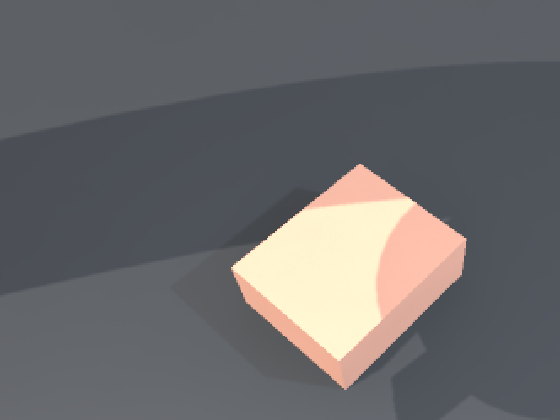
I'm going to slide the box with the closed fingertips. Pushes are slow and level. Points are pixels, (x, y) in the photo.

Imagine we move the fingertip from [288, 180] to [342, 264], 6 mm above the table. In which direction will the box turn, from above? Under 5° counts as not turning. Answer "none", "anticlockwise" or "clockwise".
none
